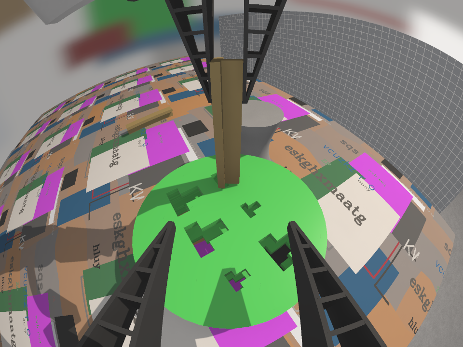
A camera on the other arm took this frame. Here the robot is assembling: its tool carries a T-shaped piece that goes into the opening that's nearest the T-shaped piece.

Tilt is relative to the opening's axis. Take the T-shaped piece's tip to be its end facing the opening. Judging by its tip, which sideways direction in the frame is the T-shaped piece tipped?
Left
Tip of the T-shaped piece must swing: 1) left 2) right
2
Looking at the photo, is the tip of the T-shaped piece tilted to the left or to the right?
To the left.
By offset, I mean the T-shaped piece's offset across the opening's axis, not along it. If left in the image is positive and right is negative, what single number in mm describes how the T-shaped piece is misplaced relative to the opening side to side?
-3.3 mm
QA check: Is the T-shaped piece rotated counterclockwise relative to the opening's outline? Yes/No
No
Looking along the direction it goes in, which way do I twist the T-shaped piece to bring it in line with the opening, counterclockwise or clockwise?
Twist it 37° counterclockwise.
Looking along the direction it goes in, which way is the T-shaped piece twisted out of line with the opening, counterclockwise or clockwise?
It's twisted 37° clockwise out of line.
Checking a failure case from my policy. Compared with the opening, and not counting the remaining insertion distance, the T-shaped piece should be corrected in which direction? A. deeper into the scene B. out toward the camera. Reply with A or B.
A
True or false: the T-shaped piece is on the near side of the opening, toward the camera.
True
